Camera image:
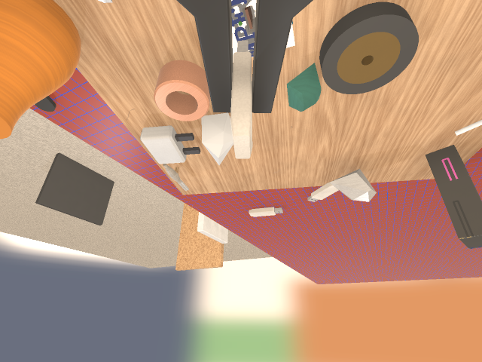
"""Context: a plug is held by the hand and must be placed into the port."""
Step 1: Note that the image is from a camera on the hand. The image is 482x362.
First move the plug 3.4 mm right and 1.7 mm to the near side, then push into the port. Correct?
Not yet. Roll the plug 15° counterclockwise, as seen from its back end. Then make that move, and slide it straight in.

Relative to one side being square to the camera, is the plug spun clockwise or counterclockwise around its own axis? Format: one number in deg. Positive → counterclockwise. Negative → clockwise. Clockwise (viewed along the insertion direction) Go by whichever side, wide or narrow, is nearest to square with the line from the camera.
+3
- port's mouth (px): [250, 19]
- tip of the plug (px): [243, 52]
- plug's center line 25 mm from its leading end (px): [242, 92]
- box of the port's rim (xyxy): [241, 5, 258, 33]
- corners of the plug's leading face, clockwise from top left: [237, 40], [247, 39], [248, 64], [239, 64]
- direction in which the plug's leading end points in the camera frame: [0.01, -0.88, 0.48]
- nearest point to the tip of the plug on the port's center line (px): [250, 49]
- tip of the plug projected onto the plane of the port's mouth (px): [243, 23]
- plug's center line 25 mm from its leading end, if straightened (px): [242, 92]
